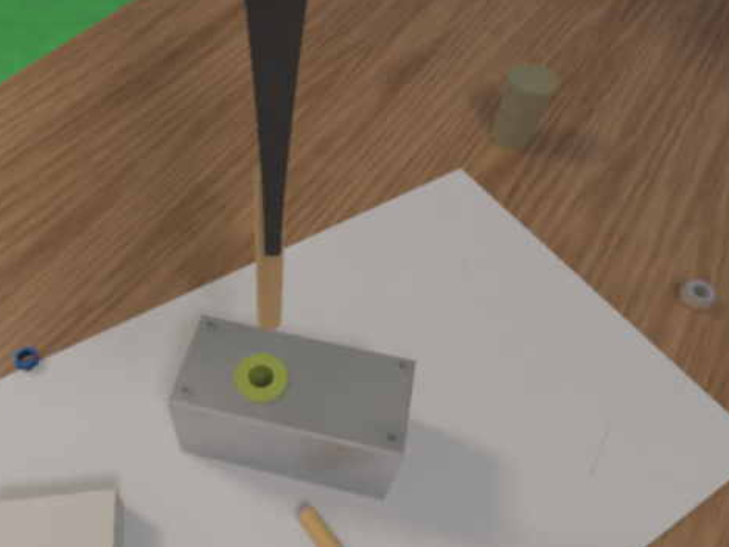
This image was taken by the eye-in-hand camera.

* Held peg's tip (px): (269, 320)
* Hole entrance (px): (260, 376)
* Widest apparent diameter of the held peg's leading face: 24 px
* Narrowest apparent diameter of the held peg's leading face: 20 px
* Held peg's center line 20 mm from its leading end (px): (269, 283)
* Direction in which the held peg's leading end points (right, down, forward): [-0.01, 0.59, 0.80]
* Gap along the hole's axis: 41 mm
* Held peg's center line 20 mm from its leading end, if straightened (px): (269, 283)
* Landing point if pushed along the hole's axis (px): (268, 379)
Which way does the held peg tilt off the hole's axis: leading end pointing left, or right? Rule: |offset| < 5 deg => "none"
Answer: none
